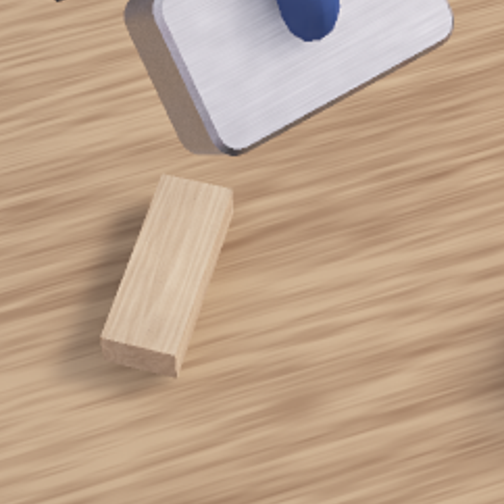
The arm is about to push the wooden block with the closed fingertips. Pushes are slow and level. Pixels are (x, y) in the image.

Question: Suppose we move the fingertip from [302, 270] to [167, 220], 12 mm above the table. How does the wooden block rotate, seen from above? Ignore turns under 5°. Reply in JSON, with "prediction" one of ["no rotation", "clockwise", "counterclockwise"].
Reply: {"prediction": "counterclockwise"}
